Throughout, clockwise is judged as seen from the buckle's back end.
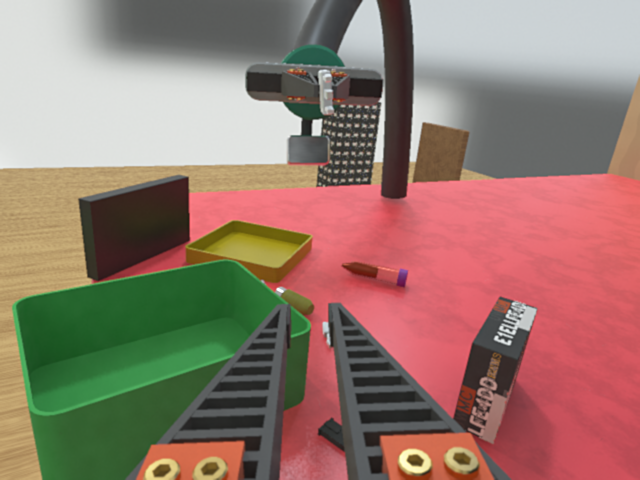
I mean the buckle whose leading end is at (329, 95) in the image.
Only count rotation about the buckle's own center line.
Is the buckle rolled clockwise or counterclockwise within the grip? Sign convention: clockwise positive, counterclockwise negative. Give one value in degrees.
7
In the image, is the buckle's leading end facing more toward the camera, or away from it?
toward
